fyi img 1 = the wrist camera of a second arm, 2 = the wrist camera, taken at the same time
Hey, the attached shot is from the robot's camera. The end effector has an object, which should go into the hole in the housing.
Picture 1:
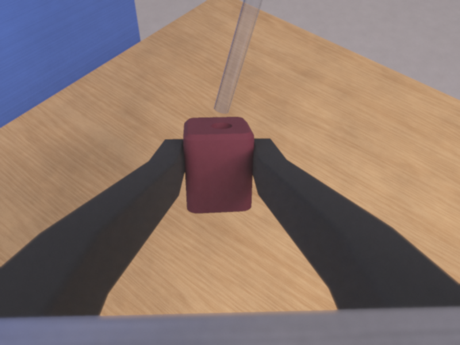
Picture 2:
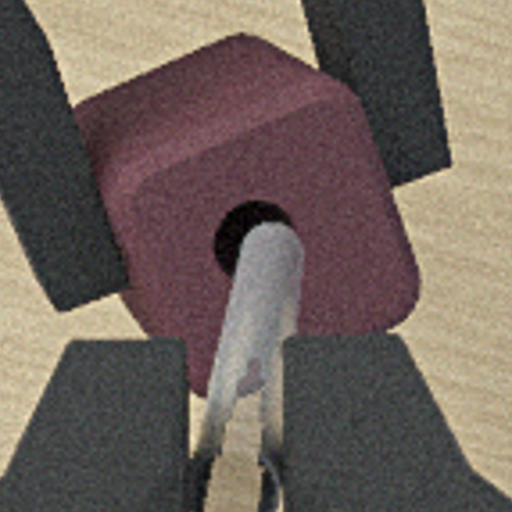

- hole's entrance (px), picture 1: (221, 125)
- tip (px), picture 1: (221, 110)
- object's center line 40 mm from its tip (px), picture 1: (249, 11)
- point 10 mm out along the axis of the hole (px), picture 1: (221, 103)
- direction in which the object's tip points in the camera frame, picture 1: [-0.28, 0.82, 0.50]
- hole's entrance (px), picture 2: (255, 243)
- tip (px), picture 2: (272, 254)
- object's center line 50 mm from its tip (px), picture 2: (252, 375)
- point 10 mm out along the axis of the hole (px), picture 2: (279, 265)
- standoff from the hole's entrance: 7.0 mm
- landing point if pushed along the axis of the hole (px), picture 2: (255, 238)
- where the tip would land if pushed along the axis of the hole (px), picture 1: (221, 126)

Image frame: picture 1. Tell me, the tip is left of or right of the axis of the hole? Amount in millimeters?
left, 0.2 mm

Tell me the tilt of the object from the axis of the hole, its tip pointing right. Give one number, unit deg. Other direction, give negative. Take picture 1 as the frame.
-16

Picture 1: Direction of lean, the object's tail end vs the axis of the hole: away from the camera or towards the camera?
towards

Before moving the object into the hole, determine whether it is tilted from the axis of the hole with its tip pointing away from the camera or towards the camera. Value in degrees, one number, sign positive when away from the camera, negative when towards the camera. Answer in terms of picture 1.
7
